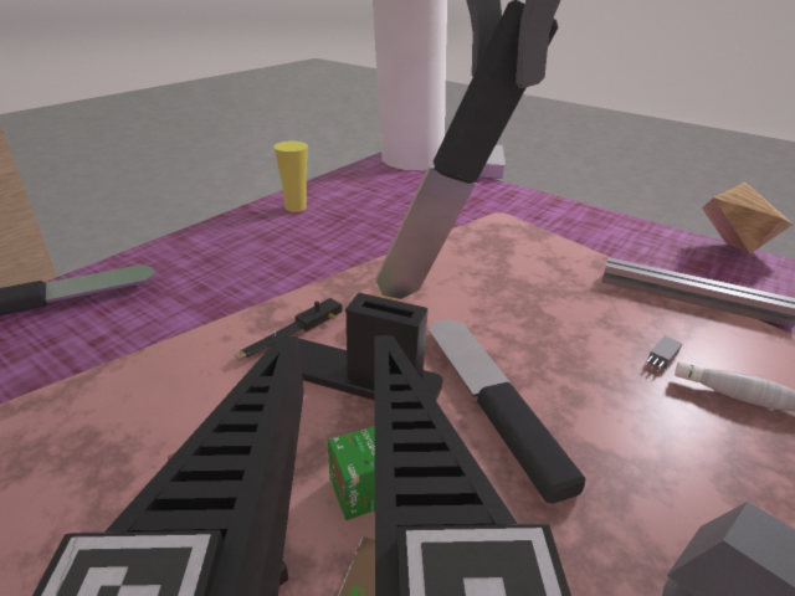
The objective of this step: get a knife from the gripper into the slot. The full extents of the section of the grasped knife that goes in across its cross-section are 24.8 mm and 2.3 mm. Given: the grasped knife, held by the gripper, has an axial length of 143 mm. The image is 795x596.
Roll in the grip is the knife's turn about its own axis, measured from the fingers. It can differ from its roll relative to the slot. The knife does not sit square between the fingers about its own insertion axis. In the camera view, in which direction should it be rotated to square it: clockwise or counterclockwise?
Counterclockwise
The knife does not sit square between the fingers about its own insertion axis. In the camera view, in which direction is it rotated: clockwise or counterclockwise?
Clockwise
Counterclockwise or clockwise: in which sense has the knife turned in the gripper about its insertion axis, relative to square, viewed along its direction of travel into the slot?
Clockwise
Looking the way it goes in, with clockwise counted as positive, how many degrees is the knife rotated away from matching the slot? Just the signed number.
-35
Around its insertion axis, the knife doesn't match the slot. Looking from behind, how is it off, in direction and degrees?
Counter-clockwise by 35°
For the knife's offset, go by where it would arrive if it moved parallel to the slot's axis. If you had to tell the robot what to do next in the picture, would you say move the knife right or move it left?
I'd say move it left.
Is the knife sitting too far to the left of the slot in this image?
No
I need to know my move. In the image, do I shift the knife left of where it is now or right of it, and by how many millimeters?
Left of it, 2.2 mm
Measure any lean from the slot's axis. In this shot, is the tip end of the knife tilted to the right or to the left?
It's tilted to the left.
